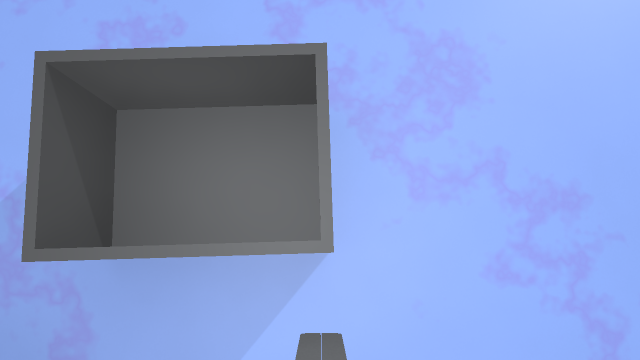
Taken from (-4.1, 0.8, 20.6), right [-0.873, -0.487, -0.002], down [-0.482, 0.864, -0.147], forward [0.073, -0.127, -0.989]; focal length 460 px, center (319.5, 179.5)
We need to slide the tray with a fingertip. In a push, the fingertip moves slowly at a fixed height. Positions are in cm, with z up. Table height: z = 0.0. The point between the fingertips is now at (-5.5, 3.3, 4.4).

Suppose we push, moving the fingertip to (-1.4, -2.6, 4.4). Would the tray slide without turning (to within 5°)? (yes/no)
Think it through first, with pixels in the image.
The push goes from (321, 337) to (302, 128).
In the image, it goes mostly up.
The center of mass is at (205, 166). Projected to the push's height, it's at (190, 156).
The push's line passes right of the center of mass.
Pushing up, right of the center of mass, turns it counterclockwise.
Answer: no

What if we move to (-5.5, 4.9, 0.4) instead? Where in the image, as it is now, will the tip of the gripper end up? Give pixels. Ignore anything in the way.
(302, 353)
